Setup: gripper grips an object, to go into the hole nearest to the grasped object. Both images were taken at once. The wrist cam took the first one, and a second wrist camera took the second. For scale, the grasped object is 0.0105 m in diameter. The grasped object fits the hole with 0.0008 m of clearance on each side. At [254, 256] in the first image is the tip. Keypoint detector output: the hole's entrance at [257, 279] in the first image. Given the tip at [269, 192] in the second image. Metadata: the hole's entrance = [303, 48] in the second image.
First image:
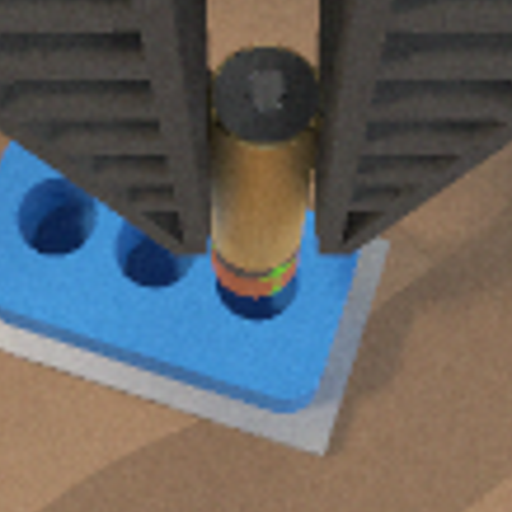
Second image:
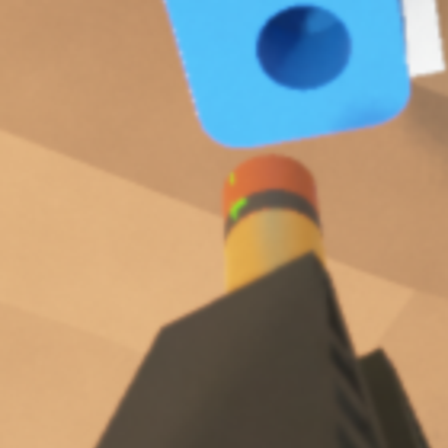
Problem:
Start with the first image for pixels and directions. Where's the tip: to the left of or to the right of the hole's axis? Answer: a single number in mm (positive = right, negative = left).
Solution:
-0.2
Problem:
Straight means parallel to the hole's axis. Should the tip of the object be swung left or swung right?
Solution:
It should be swung right.
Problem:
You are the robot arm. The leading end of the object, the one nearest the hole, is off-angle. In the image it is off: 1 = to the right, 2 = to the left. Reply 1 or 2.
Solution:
2
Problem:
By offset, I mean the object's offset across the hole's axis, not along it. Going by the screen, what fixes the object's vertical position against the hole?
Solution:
Bring it higher
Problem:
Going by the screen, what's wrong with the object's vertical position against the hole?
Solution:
It's low
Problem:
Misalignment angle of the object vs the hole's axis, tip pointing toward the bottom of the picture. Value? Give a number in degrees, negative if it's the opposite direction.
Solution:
5
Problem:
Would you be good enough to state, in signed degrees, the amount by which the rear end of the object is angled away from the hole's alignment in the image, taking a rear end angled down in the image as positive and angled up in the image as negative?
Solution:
-5°
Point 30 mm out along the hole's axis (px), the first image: [255, 222]
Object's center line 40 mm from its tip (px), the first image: [264, 113]
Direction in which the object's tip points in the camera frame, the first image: [-0.03, 0.31, 0.95]
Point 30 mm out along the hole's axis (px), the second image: [298, 192]
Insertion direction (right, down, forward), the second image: [0.10, -0.72, 0.69]
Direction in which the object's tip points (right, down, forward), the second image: [0.01, -0.71, 0.71]
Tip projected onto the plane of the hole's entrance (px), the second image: [277, 60]
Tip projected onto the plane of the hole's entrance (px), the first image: [255, 304]
